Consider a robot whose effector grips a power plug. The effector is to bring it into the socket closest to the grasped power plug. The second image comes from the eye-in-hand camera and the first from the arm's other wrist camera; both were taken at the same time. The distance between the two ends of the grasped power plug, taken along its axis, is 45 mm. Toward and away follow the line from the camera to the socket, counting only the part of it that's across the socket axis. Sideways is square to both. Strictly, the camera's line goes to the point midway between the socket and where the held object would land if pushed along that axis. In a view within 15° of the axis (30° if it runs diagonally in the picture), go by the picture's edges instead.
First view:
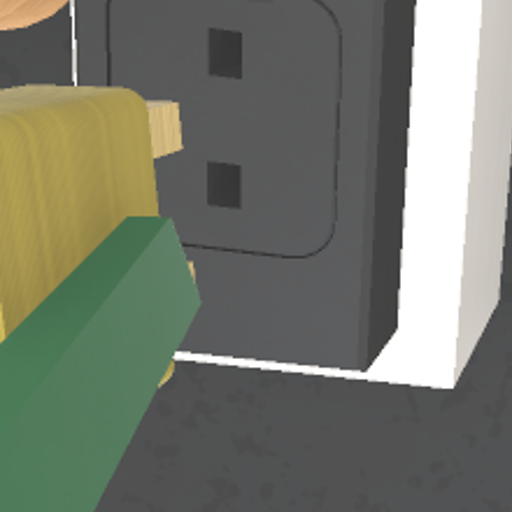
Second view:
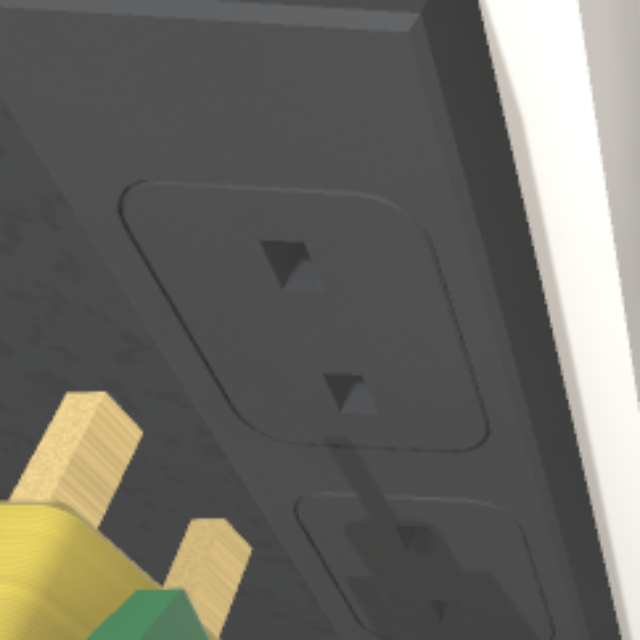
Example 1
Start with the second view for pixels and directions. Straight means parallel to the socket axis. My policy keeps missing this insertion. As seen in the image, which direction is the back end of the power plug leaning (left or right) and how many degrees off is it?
Right, 2 degrees

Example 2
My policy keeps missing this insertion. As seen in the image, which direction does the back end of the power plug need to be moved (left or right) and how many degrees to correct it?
Left, 2 degrees

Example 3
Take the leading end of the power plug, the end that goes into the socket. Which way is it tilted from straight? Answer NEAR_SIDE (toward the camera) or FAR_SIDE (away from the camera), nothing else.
NEAR_SIDE

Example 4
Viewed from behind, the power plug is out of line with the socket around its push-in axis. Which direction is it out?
Counterclockwise

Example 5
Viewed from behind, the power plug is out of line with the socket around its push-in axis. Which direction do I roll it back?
Clockwise
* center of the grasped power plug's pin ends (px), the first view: [174, 204]
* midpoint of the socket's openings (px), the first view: [224, 120]
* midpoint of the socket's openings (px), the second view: [323, 334]
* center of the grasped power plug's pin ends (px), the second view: [170, 475]
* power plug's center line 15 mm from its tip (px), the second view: [118, 589]
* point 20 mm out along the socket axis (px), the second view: [273, 449]
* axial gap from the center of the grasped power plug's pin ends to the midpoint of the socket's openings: 28.5 mm
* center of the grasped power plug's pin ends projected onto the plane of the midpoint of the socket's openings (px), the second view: [257, 302]
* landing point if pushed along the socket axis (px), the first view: [266, 155]
